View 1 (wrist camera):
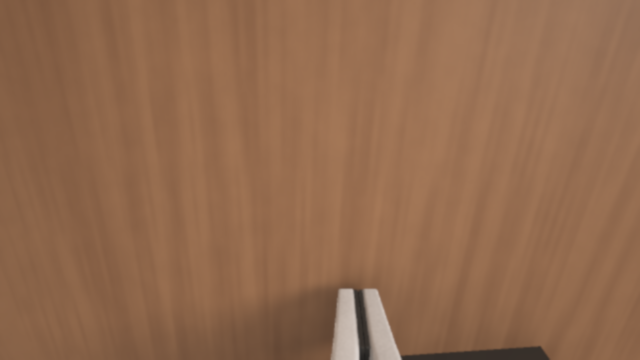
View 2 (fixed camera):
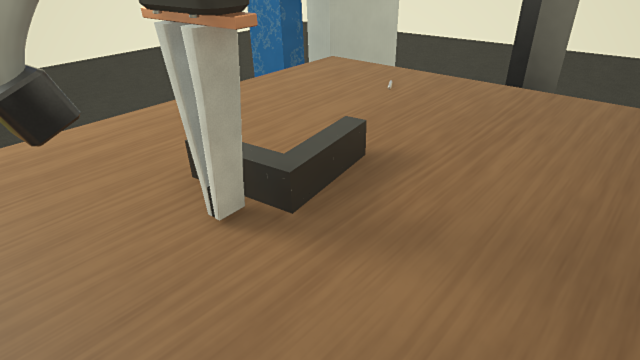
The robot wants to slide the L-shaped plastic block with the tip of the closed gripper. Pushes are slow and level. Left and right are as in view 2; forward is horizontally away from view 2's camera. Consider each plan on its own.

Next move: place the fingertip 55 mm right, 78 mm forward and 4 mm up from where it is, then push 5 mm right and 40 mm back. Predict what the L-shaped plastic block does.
It slides, and turns clockwise by about 20° (seen from above).

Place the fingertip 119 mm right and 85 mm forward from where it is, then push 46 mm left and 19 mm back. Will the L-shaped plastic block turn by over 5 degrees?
Yes.

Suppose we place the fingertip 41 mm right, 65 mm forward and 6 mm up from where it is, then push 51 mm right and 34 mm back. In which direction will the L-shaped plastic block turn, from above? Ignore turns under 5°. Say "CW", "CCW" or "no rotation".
CW

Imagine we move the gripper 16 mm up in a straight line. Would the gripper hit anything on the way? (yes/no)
no

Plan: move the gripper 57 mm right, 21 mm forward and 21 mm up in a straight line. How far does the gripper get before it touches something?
About 19 mm

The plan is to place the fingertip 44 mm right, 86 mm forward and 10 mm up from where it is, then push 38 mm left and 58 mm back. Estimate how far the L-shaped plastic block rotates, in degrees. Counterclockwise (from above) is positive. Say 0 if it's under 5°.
10

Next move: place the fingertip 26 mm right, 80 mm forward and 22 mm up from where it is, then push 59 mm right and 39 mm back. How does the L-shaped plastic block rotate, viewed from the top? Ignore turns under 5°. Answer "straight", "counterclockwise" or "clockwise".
clockwise
